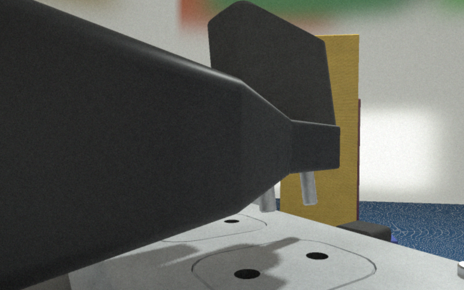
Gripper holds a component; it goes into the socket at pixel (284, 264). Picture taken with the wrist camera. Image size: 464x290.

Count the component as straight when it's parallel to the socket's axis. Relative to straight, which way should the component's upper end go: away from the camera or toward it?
Its upper end should go toward the camera.
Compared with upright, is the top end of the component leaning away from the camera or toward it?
away
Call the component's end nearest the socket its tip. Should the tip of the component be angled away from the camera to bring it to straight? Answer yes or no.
yes
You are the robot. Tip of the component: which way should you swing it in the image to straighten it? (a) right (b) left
b
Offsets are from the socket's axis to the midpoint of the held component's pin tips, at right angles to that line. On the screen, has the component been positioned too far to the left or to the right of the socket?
It has been positioned too far to the right.
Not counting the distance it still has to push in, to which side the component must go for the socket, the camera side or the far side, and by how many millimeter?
To the camera side, 21.2 mm.
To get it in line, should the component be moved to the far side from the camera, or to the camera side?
To the camera side, 21.2 mm.
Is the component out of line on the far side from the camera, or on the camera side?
On the far side from the camera, 21.2 mm.
